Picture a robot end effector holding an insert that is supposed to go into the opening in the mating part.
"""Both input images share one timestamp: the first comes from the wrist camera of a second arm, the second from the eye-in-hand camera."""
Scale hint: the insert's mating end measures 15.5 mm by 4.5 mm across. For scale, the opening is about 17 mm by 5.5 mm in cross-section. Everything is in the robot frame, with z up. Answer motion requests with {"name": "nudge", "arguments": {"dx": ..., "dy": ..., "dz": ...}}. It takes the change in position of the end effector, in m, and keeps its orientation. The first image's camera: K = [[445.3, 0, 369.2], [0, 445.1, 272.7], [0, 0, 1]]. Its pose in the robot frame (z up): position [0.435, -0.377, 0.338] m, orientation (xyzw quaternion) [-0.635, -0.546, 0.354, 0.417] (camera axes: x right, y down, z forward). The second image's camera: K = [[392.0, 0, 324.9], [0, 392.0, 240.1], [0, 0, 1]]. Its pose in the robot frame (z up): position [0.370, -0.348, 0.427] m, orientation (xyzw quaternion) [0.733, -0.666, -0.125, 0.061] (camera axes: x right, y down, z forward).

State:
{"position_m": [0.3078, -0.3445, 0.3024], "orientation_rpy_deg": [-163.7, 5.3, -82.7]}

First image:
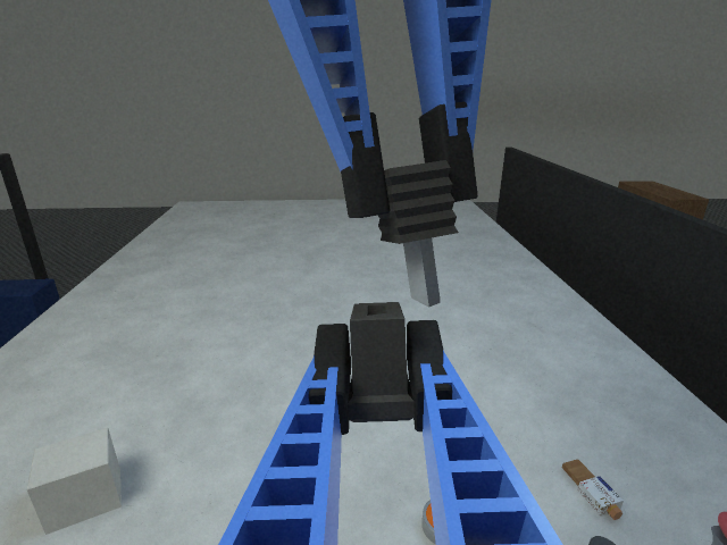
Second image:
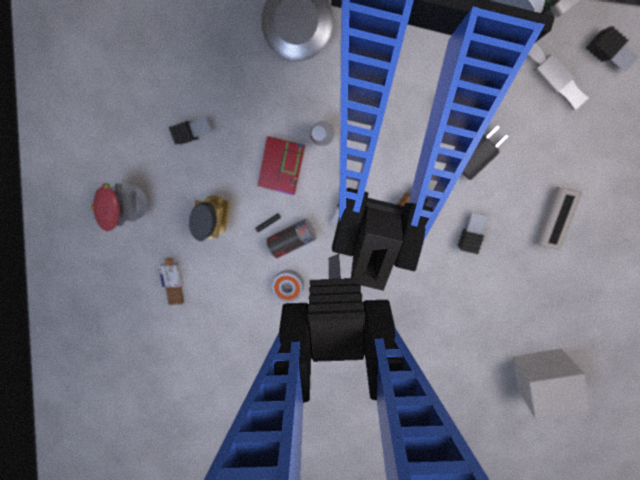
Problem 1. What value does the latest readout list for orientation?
[-163.7, 5.3, -82.7]
